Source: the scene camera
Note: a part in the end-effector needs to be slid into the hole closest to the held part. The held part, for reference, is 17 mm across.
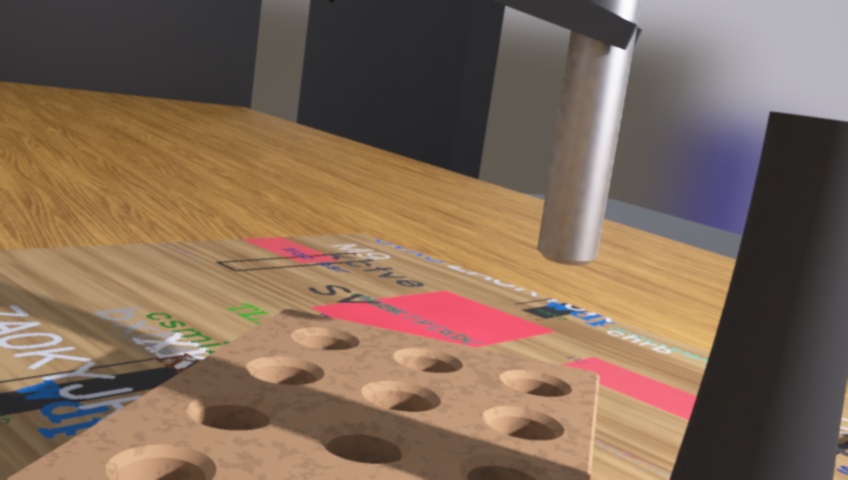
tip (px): [565, 259]
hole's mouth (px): [535, 382]
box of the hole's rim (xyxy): [506, 372, 565, 394]
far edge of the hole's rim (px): [537, 373]
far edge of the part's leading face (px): [566, 254]
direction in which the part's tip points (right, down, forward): [-0.12, 0.96, 0.24]
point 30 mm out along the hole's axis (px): [553, 284]
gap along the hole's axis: 38 mm
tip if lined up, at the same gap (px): [557, 257]
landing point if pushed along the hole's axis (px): [543, 384]
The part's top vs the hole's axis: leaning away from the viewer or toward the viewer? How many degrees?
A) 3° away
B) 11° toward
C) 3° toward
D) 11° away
C
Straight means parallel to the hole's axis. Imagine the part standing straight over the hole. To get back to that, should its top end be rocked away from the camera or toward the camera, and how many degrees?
Away from the camera, 3 degrees.
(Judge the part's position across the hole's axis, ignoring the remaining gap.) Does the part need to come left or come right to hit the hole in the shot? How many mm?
Left, 2 mm
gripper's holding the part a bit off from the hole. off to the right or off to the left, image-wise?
to the right
